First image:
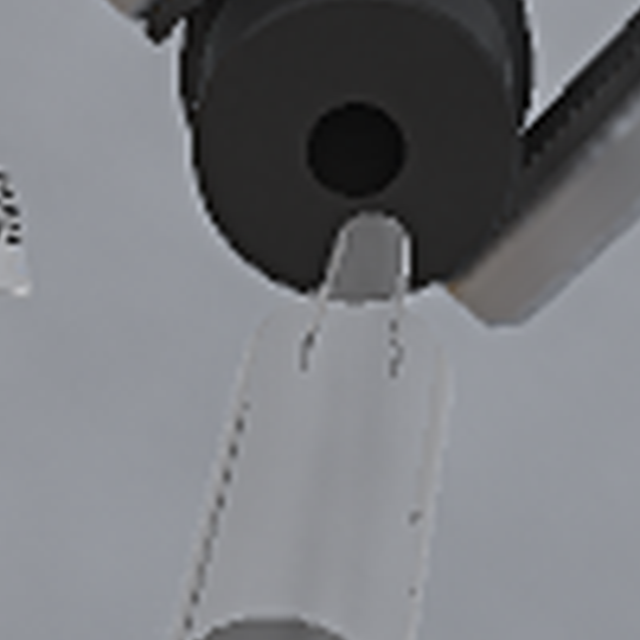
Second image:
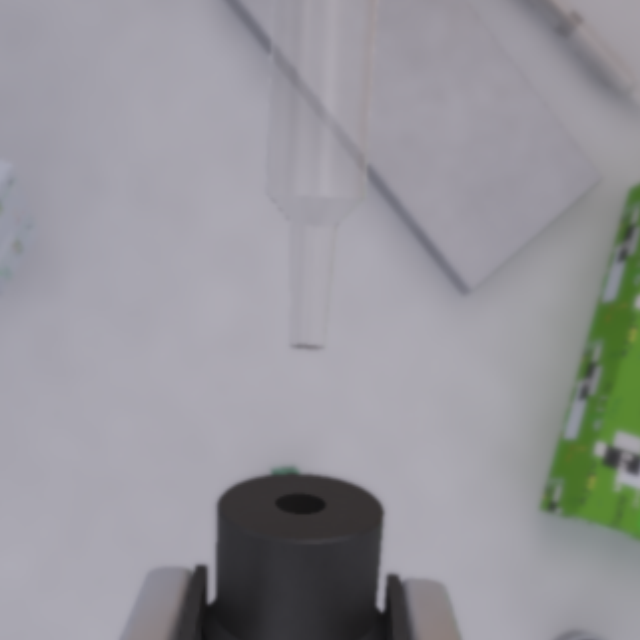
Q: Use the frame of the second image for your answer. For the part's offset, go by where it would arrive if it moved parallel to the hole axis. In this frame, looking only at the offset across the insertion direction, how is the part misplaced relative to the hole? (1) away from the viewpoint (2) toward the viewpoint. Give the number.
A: 2

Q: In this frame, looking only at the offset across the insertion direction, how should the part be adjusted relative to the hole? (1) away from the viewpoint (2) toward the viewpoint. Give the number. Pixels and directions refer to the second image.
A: 1

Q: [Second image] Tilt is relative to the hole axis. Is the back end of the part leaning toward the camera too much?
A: No
